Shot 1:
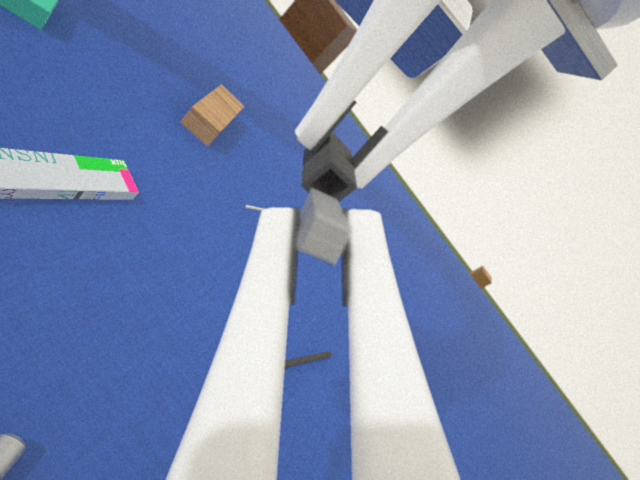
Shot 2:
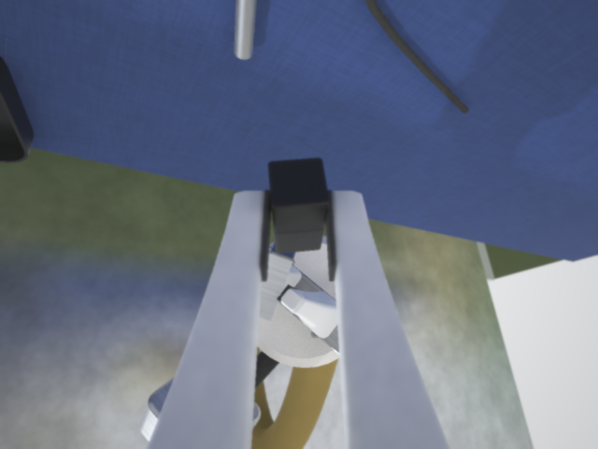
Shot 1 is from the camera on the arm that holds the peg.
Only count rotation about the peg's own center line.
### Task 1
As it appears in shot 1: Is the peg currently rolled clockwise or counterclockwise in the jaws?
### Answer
clockwise
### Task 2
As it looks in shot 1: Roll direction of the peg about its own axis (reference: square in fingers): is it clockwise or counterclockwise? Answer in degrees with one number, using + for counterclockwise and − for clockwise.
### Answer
-24
